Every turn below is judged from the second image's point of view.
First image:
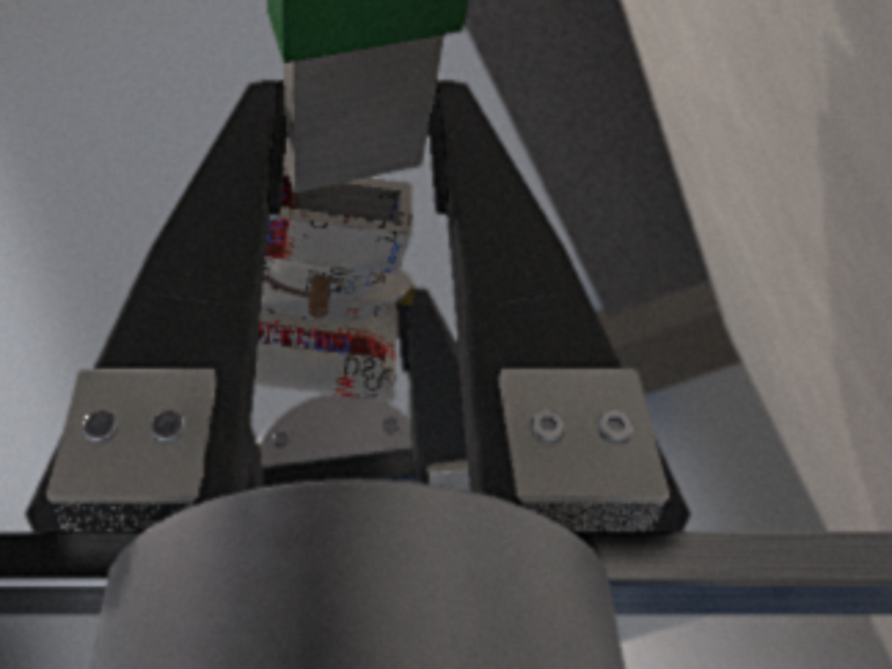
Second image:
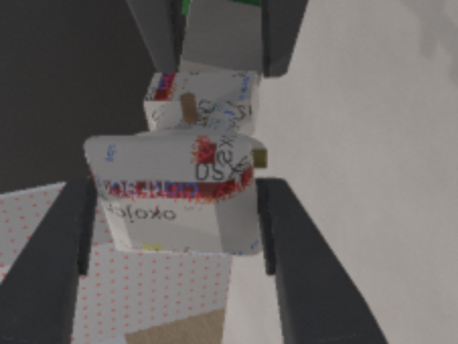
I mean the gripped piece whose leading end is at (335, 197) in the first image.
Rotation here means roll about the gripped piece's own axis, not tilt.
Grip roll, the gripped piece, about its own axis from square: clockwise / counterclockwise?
Counterclockwise
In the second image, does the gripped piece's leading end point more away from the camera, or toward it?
Away
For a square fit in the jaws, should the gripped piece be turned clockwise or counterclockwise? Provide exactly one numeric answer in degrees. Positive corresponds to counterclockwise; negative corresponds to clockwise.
-9.4
